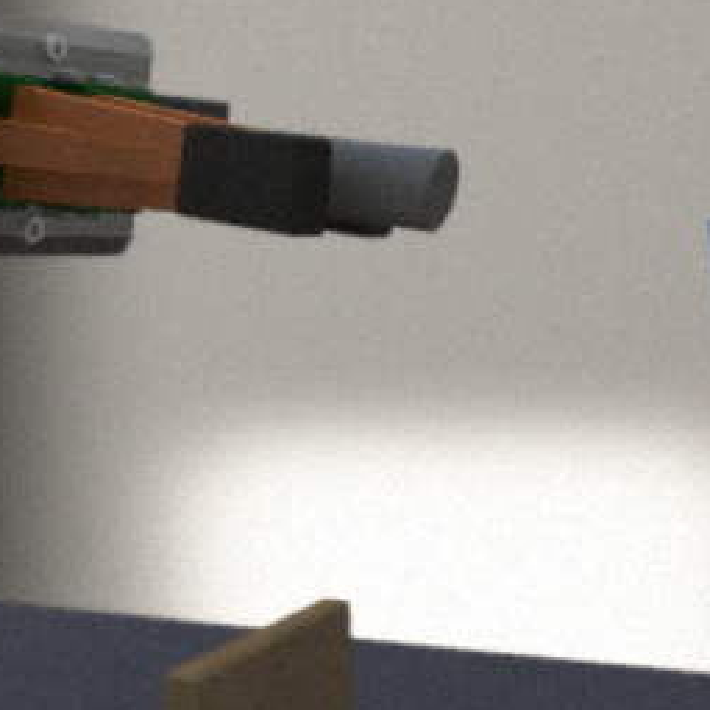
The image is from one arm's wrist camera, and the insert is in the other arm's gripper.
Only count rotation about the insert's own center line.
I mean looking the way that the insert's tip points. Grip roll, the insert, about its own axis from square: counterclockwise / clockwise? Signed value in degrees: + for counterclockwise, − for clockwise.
+25
